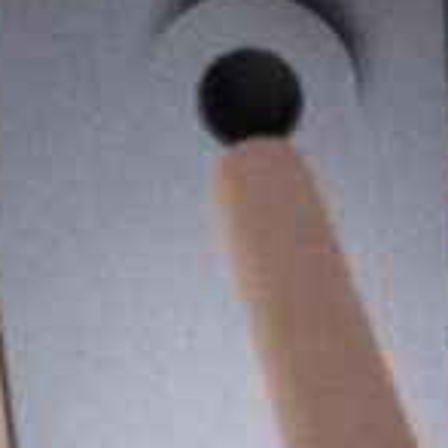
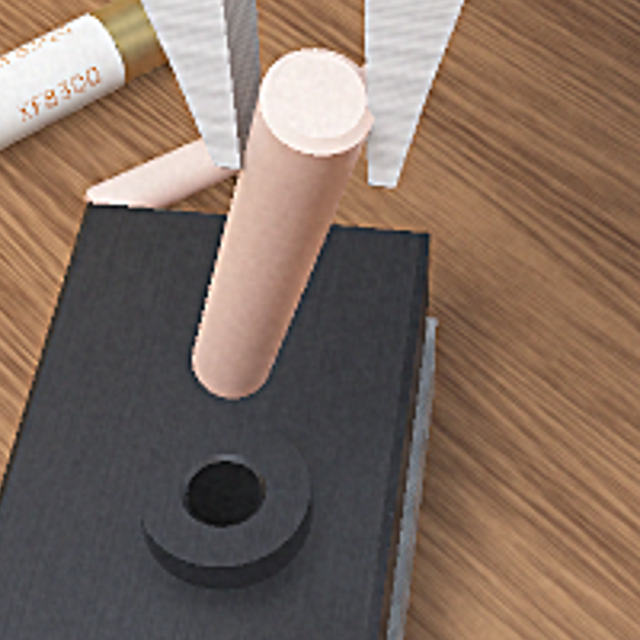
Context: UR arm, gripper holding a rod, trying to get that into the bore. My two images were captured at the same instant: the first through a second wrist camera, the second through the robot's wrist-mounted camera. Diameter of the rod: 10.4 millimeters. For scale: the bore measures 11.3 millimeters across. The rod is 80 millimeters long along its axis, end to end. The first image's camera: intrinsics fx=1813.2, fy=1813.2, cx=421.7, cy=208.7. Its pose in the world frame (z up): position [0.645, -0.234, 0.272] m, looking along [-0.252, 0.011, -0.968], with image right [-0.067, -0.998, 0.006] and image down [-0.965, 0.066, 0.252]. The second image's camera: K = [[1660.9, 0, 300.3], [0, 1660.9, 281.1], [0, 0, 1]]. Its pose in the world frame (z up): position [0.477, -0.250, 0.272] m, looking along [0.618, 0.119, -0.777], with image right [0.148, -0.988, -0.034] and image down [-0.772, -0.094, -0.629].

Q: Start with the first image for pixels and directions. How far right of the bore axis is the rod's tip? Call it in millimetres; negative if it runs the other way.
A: 3.8

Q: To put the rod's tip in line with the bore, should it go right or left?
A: Left

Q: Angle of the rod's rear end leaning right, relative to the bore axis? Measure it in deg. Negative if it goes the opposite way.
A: 14

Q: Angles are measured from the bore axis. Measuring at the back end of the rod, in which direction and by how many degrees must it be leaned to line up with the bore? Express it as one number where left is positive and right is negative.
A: +14°

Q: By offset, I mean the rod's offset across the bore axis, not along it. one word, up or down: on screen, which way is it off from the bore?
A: down

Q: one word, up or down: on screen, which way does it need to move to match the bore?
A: up

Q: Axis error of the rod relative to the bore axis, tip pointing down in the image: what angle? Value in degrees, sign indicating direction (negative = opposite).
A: -16

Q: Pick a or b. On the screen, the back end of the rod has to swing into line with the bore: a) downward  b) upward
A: b
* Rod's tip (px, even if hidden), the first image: [259, 178]
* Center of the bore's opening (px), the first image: [250, 100]
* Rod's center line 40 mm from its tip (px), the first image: [339, 415]
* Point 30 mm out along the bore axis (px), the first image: [225, 156]
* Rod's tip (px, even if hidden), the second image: [231, 362]
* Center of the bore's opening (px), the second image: [223, 490]
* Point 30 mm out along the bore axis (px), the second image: [208, 372]
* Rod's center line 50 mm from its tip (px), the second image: [278, 221]
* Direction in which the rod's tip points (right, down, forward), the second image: [-0.14, 0.34, 0.93]
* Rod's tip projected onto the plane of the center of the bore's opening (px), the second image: [246, 500]
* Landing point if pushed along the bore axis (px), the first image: [282, 109]

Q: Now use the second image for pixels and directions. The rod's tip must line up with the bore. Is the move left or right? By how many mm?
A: Left, 3.2 mm

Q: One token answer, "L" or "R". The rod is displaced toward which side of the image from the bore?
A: R
